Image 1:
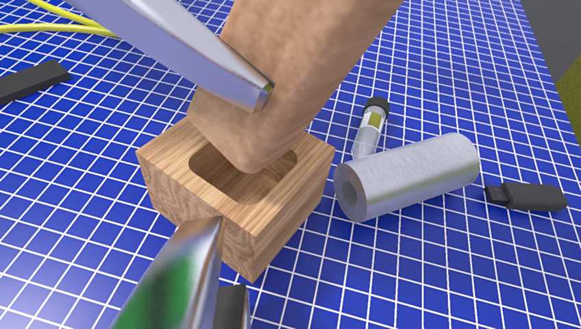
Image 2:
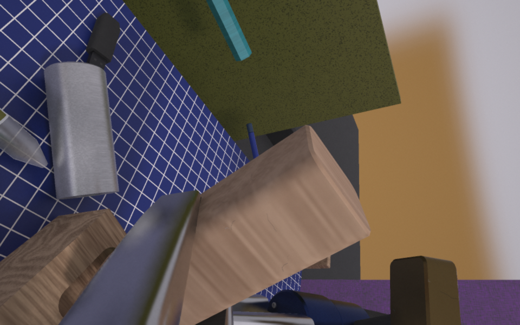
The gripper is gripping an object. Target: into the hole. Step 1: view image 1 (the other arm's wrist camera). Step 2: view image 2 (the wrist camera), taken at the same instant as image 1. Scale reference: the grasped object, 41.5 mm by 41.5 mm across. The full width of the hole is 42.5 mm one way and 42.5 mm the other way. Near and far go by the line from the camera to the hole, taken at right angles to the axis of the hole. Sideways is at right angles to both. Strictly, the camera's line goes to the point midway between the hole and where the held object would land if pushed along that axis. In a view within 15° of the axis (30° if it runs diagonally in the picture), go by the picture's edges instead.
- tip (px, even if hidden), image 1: x=242, y=130
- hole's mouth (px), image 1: x=244, y=160
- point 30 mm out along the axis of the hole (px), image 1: x=244, y=113
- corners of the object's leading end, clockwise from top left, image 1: x=182, y=113, x=238, y=92, x=293, y=144, x=246, y=177
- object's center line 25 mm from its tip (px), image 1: x=266, y=90
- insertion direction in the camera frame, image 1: [-0.09, 0.65, 0.76]
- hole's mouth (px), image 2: x=107, y=297
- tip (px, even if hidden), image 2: x=123, y=300
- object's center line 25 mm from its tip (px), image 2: x=157, y=280
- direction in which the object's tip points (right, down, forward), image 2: [-0.80, 0.52, 0.29]
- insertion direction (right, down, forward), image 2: [-0.87, 0.16, 0.46]
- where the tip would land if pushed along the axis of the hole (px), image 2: x=101, y=299
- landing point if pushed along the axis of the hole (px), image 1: x=242, y=155

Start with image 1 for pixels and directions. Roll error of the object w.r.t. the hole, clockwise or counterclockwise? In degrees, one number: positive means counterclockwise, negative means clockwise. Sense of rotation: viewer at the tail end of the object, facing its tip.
-1.4

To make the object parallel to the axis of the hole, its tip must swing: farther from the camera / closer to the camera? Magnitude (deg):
1.2° farther

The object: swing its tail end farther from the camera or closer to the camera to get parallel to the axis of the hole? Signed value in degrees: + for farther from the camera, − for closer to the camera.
-1.2

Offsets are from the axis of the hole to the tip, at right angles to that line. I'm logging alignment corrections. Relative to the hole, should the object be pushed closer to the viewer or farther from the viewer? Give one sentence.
It should be pushed closer to the viewer.

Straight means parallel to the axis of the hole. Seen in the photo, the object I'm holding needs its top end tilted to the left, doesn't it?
Yes

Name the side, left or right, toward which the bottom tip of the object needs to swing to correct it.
right
